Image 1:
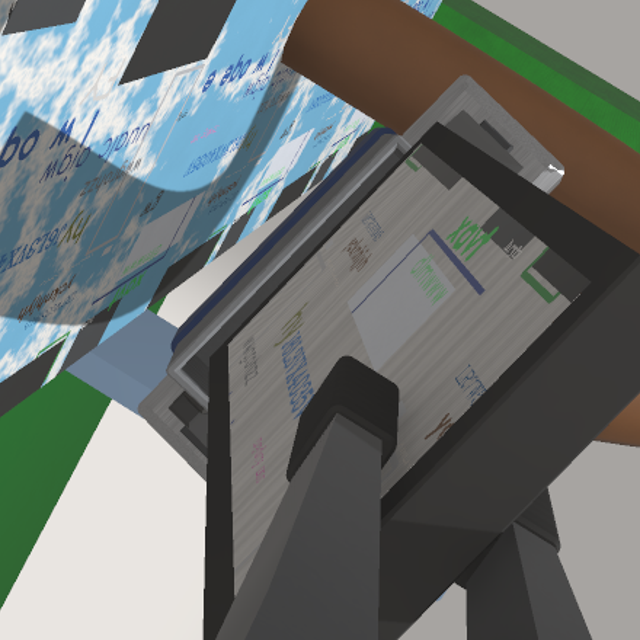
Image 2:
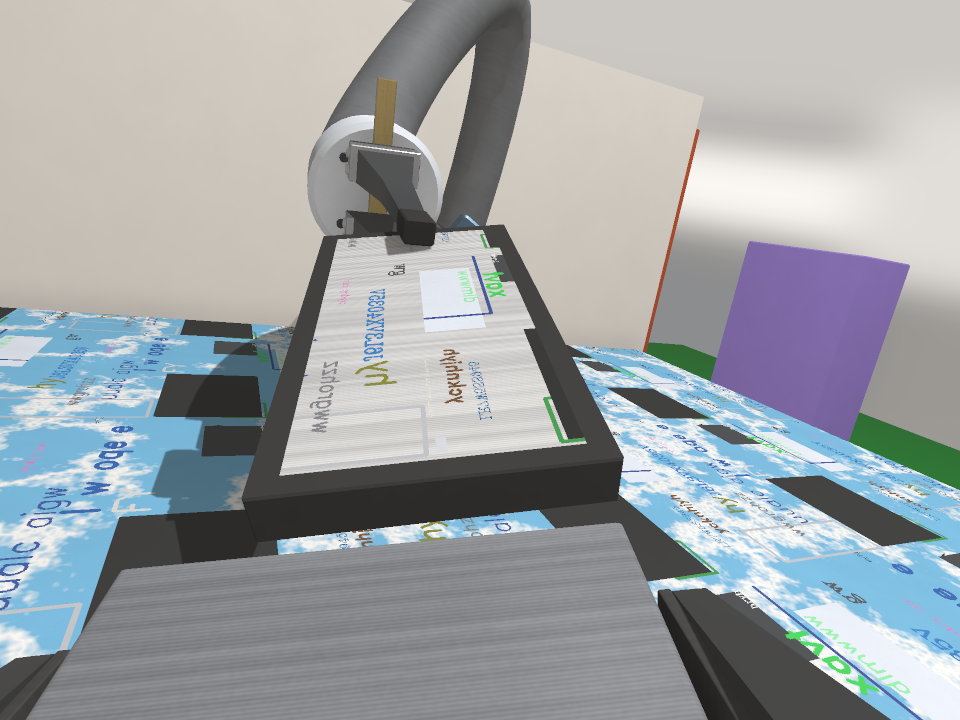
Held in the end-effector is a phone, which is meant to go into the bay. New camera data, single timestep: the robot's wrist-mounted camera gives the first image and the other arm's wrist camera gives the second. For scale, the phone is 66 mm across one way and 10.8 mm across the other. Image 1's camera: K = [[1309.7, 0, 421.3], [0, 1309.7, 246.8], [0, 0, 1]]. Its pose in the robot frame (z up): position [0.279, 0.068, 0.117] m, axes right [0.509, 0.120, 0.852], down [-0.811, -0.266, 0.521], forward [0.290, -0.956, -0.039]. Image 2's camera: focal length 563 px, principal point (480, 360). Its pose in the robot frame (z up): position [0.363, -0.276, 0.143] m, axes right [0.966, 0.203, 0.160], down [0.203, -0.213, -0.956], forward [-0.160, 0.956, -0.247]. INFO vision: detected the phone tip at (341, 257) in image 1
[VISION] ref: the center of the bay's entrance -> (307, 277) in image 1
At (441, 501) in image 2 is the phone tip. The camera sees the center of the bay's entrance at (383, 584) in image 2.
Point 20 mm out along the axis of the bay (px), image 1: (310, 289)
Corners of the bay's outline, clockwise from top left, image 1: (397, 147), (436, 185), (218, 407), (178, 370)
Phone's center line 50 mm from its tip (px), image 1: (369, 320)
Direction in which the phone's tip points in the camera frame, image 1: [-0.15, -0.20, 0.97]
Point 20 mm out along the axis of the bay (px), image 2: (391, 497)
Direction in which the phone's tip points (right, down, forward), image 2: [0.13, 0.52, -0.84]
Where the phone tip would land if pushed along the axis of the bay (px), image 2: (442, 577)
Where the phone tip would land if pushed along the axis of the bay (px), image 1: (337, 249)
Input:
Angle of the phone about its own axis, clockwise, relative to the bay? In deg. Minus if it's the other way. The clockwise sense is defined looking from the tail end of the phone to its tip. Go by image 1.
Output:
-1
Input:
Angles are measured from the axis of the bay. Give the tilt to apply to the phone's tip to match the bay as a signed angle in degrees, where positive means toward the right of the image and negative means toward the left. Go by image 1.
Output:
+2°
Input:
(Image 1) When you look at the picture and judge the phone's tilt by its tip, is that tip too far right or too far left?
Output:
The tip is too far left.
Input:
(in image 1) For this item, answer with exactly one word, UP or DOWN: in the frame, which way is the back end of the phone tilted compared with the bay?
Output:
DOWN
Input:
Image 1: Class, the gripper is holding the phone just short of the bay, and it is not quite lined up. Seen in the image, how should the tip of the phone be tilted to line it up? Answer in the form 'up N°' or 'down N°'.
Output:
down 6°
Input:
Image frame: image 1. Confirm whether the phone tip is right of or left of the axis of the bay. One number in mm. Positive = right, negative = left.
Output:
6
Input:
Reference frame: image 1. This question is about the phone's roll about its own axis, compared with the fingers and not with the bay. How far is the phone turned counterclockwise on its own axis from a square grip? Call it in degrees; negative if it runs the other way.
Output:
-11
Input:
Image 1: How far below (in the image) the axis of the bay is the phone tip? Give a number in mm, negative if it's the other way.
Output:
-6
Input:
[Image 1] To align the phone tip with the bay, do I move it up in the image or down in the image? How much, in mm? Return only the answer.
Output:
Down, 6 mm
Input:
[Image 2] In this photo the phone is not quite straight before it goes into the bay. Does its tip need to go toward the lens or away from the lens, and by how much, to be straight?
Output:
Toward the lens, 6°
